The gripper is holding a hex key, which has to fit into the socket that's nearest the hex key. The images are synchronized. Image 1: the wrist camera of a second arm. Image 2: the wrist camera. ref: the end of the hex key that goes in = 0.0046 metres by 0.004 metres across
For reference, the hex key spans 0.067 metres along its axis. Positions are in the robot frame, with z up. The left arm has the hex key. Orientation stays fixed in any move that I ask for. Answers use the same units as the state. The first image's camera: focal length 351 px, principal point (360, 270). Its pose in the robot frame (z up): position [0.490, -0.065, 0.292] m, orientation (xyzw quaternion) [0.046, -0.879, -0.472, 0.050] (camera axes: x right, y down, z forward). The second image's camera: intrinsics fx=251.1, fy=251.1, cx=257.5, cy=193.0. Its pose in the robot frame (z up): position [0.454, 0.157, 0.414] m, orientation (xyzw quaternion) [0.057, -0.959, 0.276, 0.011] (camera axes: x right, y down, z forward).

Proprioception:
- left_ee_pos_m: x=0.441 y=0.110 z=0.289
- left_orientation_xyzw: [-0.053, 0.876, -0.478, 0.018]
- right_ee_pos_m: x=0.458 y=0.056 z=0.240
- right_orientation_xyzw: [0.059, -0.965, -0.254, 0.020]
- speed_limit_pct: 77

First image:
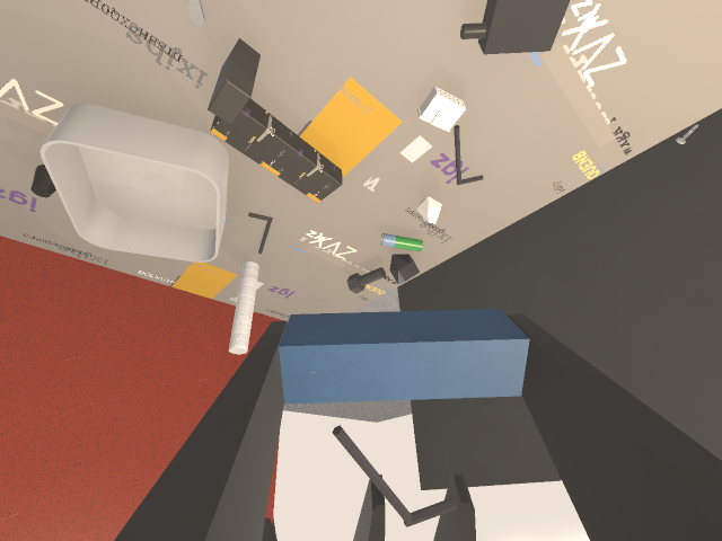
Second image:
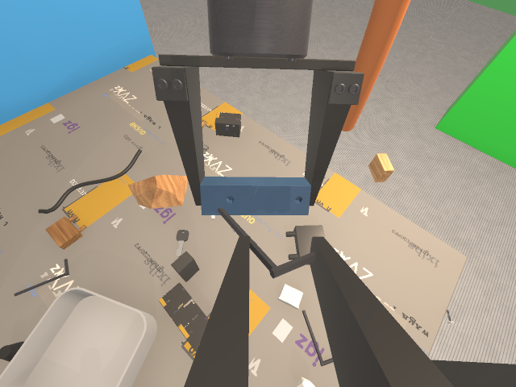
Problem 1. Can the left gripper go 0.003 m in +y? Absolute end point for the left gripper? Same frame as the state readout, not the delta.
x=0.441 y=0.113 z=0.289
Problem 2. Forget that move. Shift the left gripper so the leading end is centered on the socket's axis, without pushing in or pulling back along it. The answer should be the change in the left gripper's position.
x=-0.005 y=0.000 z=0.000
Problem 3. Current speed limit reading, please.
77%
